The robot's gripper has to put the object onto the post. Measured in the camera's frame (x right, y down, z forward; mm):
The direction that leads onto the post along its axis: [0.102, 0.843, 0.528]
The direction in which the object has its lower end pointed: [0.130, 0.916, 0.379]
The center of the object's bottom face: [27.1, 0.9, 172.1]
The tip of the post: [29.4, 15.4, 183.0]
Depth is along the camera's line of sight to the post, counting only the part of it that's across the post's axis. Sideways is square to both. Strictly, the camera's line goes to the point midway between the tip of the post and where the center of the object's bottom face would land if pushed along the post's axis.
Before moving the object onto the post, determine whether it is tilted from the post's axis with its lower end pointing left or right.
right
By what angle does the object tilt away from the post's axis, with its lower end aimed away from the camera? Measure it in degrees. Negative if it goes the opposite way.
-9
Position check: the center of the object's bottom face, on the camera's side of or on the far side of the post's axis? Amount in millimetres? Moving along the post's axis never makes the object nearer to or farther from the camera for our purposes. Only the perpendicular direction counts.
2 mm to the camera's side
